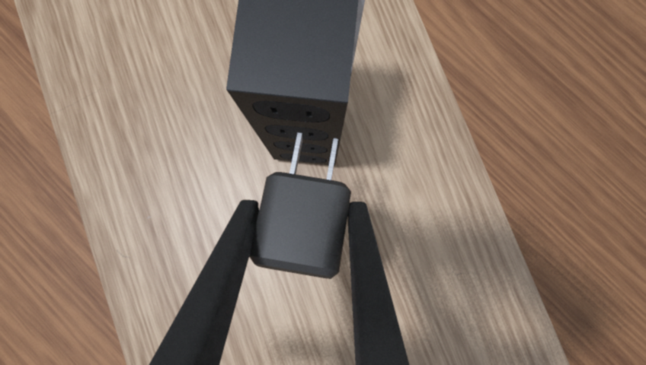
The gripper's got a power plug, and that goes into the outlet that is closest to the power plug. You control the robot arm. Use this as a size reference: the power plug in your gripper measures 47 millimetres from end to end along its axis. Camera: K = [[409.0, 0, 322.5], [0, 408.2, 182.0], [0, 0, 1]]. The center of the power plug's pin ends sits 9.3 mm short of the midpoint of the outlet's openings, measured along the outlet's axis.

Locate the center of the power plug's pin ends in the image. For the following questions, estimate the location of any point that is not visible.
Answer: (317, 138)

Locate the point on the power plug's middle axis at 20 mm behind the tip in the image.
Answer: (308, 191)

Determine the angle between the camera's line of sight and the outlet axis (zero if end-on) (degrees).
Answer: 74

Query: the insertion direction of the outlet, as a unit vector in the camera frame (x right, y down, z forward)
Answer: [0.11, -0.99, 0.12]

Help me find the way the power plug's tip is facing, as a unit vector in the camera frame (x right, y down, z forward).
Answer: [0.16, -0.94, 0.28]

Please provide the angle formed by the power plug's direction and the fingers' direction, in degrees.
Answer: 47

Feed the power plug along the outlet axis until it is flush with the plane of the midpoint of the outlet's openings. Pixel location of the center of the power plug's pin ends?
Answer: (320, 113)

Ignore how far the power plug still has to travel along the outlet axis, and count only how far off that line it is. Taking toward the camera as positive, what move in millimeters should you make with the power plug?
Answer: -3.5 mm

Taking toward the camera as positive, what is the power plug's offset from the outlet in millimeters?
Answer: 3.5 mm

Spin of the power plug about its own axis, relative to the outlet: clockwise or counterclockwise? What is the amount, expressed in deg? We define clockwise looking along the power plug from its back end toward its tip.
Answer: 1° counterclockwise

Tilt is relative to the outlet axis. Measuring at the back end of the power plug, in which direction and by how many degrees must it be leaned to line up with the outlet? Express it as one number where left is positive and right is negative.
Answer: -4°

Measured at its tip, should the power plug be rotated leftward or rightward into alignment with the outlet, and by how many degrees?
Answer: Leftward, 4°

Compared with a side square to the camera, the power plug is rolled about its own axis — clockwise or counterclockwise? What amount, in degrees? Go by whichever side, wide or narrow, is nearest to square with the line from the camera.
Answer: 4° counterclockwise

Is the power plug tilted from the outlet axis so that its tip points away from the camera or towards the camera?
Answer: Away
